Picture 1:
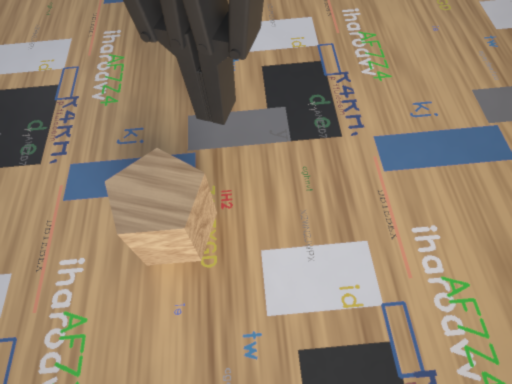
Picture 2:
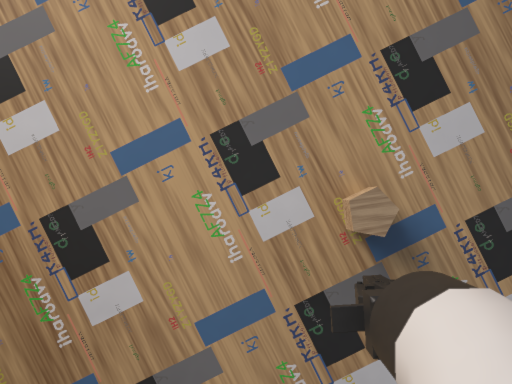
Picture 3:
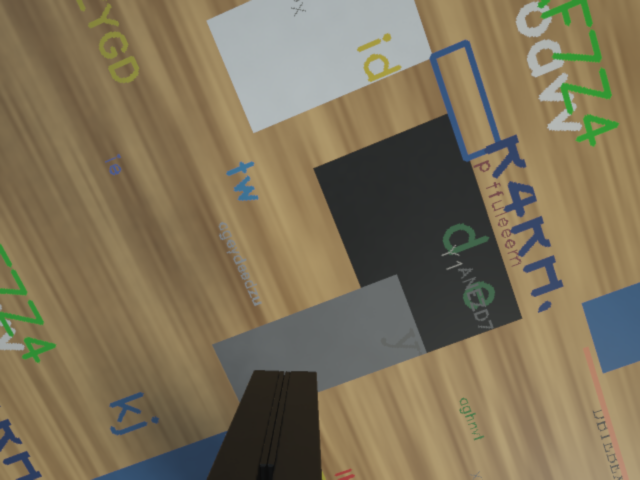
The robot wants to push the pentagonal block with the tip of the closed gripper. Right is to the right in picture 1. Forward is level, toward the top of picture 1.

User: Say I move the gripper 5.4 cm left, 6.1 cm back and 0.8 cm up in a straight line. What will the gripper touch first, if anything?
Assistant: The pentagonal block
